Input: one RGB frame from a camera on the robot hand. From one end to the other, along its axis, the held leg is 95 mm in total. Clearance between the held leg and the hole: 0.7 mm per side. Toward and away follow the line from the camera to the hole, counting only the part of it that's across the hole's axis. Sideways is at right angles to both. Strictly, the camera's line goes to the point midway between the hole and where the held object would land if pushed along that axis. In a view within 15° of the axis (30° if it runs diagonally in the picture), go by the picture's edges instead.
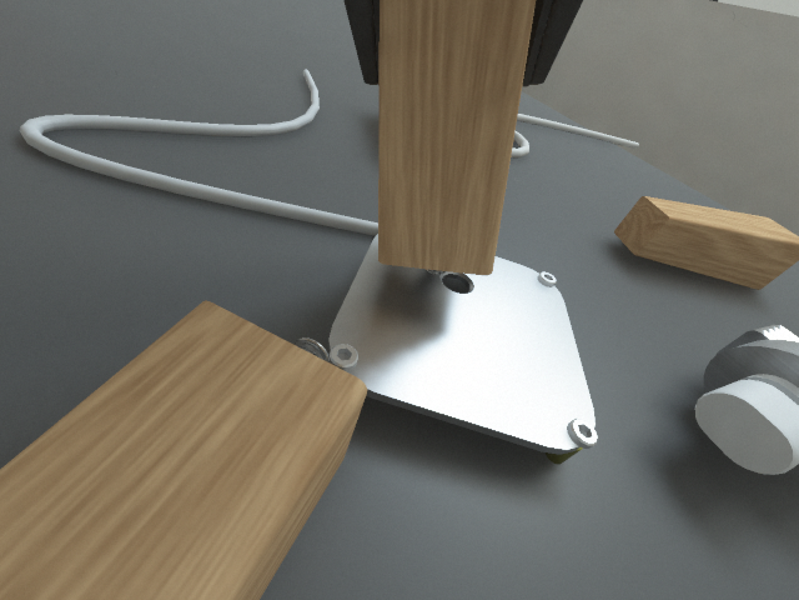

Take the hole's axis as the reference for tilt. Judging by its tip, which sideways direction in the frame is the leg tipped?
Right
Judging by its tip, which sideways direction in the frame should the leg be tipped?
Left
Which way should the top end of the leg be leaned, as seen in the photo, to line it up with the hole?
Right
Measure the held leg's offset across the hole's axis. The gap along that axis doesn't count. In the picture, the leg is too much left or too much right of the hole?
Too much left
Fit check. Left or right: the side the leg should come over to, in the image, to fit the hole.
Right
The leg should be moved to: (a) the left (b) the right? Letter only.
b
